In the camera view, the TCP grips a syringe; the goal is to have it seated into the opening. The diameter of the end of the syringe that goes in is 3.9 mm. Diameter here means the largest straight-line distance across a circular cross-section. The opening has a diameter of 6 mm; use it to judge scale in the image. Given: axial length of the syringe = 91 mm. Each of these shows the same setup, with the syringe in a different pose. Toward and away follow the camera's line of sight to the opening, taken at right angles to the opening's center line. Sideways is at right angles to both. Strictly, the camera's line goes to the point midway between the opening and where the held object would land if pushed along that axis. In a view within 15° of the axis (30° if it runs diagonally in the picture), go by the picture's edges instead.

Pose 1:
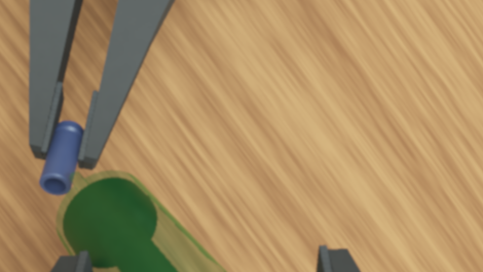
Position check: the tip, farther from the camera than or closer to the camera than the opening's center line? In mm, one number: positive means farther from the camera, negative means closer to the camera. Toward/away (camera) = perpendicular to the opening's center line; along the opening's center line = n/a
-6.6
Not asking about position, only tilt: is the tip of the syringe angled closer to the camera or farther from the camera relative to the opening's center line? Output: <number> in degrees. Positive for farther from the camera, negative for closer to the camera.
25
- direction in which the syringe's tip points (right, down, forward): [-0.52, -0.46, 0.72]

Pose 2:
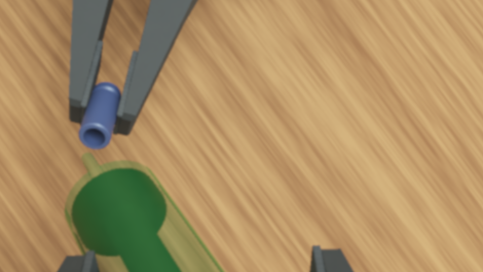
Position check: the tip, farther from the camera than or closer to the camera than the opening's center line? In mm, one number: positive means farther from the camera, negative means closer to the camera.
1.6
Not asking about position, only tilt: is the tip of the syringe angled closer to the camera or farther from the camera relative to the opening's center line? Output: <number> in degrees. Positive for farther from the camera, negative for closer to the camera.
12
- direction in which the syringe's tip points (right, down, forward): [-0.46, -0.56, 0.69]

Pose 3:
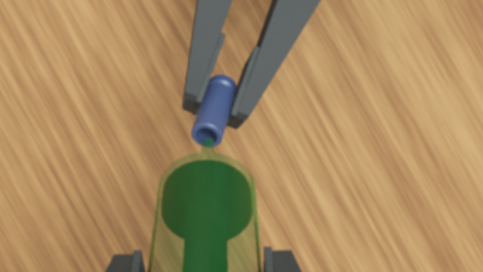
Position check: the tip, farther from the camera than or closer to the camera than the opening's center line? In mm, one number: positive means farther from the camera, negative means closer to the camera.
0.7
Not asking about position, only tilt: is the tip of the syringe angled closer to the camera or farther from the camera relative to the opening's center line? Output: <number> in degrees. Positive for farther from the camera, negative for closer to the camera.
9
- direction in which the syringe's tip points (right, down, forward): [0.01, -0.65, 0.76]

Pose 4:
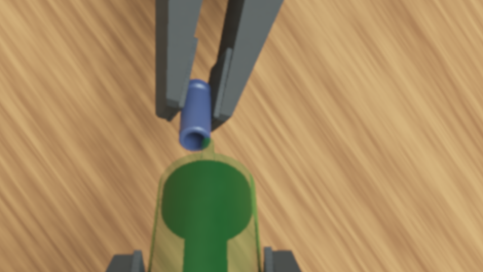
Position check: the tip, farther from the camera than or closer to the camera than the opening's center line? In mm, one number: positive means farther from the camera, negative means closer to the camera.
0.2
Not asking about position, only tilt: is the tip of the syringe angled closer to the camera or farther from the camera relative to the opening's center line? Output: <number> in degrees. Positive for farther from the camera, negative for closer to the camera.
5
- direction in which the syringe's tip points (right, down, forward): [0.01, -0.65, 0.76]

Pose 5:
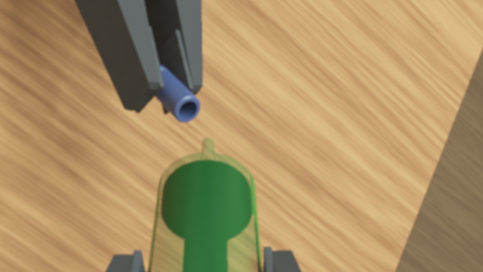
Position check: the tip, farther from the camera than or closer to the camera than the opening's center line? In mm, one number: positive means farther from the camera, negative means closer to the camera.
-1.6
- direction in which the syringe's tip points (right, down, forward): [0.01, -0.65, 0.76]

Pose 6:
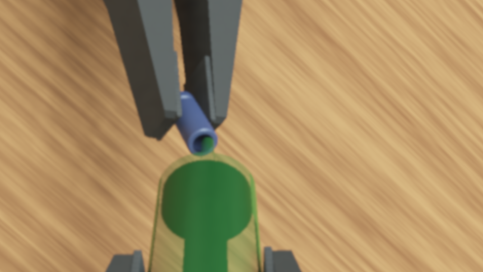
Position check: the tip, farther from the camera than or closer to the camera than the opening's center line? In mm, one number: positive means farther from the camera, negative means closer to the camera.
0.0
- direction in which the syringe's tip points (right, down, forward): [0.01, -0.65, 0.76]

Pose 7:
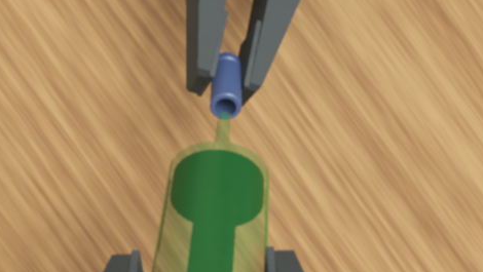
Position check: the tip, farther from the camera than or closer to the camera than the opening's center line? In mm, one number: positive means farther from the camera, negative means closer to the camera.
-3.4
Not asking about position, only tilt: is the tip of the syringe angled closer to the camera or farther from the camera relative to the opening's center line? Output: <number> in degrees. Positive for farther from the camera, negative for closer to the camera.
-8
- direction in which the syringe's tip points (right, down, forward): [0.08, -0.77, 0.63]

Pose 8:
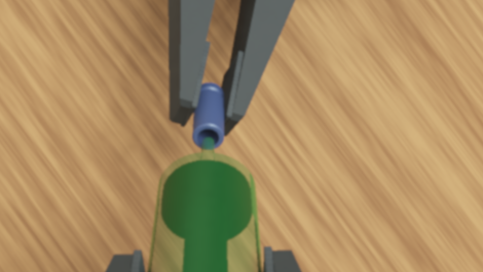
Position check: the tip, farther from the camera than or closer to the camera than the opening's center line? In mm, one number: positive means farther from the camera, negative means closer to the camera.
0.0
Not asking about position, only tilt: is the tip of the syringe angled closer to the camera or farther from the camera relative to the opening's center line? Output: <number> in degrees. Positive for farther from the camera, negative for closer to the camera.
0
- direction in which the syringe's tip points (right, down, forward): [0.01, -0.65, 0.76]
